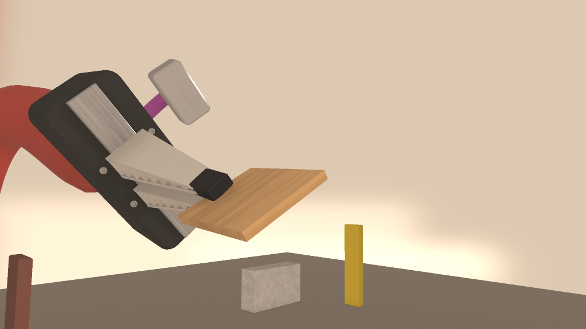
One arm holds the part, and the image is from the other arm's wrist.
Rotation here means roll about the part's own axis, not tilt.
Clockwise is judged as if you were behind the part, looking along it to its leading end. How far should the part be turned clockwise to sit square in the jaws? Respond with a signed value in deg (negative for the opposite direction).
13.5

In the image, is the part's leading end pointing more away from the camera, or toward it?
Toward

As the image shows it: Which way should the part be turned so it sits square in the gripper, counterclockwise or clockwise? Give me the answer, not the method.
Counterclockwise

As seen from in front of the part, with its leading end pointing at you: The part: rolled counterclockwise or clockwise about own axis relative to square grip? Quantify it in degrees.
Clockwise, 13.5 degrees

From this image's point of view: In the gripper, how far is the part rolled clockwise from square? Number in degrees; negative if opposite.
13.5
